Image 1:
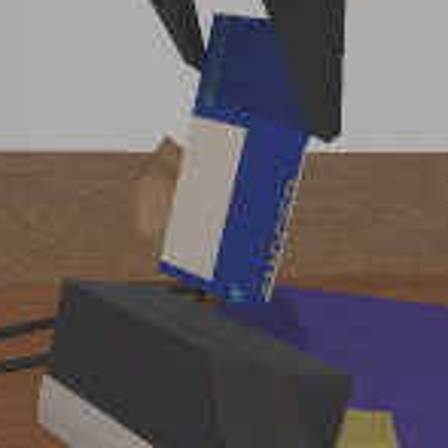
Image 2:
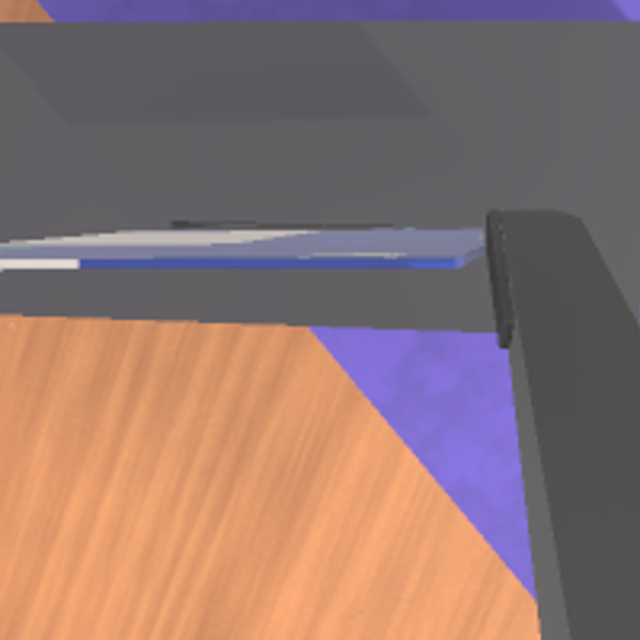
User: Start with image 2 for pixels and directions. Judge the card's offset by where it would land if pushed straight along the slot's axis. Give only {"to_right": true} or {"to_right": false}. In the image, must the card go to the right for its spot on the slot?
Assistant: {"to_right": true}

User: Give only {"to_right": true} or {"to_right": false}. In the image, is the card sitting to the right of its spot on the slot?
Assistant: {"to_right": false}

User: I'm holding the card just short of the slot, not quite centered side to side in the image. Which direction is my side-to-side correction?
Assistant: Rightward.

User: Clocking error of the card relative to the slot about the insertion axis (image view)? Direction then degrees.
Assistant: CCW 2 deg
